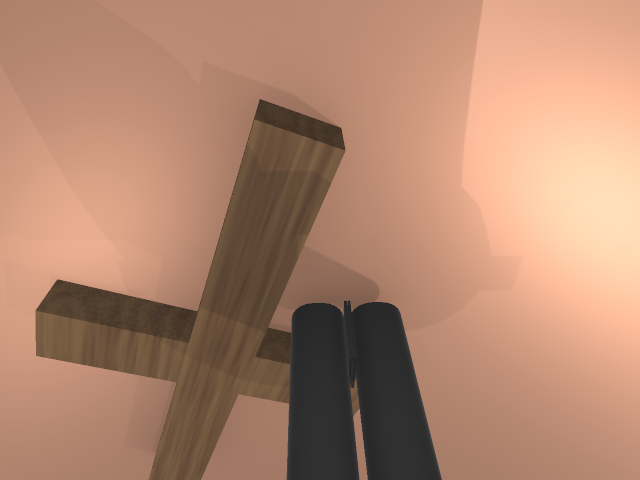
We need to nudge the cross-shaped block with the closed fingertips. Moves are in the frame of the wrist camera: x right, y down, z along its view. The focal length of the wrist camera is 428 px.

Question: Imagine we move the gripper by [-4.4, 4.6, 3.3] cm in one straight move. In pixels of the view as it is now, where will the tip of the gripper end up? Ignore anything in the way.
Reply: [209, 435]

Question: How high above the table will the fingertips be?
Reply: 0.4 cm

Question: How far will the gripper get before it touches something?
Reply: About 0.9 cm
